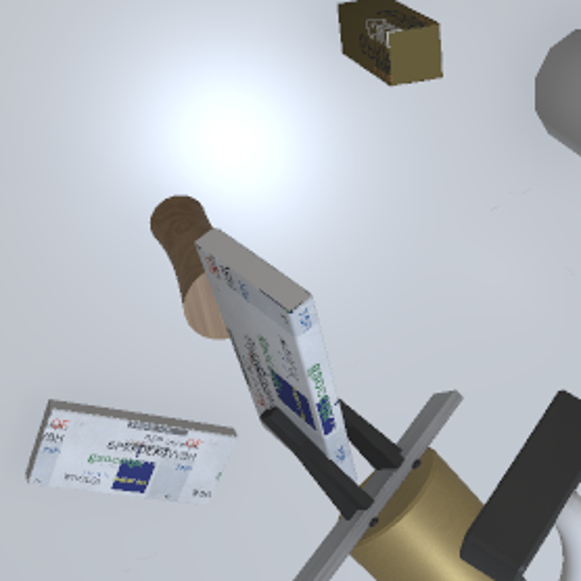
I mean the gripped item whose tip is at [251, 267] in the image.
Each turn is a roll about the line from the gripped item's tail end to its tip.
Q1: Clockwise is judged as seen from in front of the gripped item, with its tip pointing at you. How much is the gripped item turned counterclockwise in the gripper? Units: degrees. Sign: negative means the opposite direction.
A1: -12

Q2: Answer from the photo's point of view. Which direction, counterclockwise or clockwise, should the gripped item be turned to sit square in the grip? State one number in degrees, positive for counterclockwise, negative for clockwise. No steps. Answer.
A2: 12
